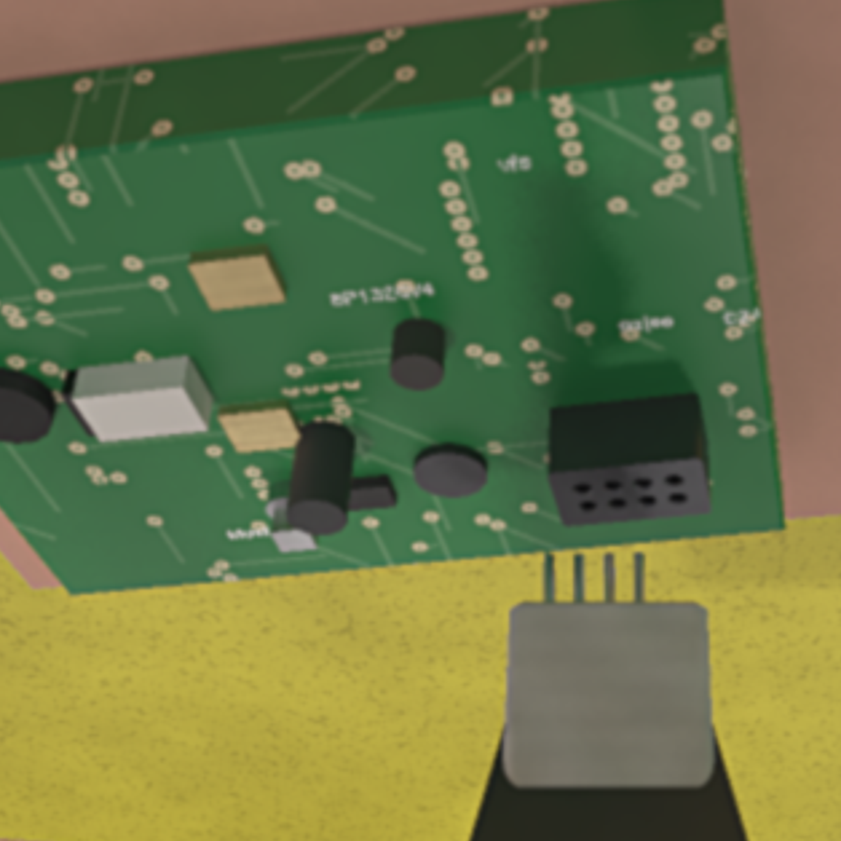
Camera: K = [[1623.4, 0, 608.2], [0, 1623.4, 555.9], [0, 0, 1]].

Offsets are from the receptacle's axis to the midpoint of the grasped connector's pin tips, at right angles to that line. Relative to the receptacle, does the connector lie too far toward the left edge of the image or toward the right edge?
It lies too far toward the left edge.
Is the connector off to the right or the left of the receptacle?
It's off to the left.
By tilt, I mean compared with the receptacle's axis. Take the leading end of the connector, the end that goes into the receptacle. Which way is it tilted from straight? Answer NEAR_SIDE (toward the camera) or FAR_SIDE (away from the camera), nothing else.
NEAR_SIDE
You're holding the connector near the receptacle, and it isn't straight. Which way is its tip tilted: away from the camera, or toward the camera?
toward
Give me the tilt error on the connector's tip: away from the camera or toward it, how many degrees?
Toward the camera, 3°
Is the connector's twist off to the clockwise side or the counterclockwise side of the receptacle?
clockwise
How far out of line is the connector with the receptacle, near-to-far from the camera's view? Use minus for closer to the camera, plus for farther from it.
+5.5 mm
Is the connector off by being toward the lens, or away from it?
Away from the lens, 5.5 mm.
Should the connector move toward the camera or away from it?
toward
